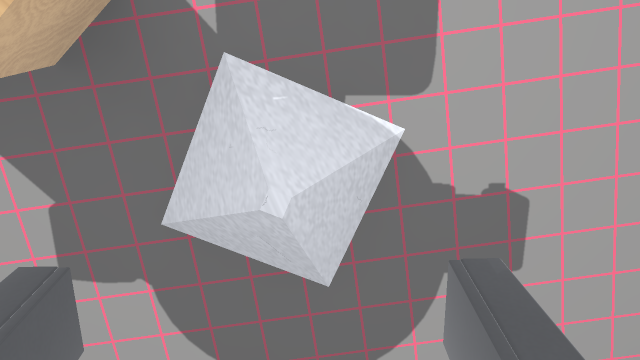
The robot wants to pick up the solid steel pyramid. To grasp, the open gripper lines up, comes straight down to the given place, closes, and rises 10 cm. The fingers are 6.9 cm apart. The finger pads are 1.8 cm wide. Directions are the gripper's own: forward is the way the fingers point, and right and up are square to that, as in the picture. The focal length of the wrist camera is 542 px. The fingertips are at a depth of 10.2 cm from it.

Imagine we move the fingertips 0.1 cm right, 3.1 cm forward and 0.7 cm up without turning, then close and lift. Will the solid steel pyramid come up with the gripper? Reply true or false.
false

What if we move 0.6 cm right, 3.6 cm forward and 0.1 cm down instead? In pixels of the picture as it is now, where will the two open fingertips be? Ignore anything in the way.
(160, 236) and (433, 231)

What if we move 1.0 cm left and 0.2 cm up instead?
(22, 299) and (392, 292)

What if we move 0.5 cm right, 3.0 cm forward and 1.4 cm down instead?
(155, 292) and (433, 286)

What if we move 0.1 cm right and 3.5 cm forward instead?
(140, 233) and (416, 228)

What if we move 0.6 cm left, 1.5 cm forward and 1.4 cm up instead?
(69, 213) and (403, 207)
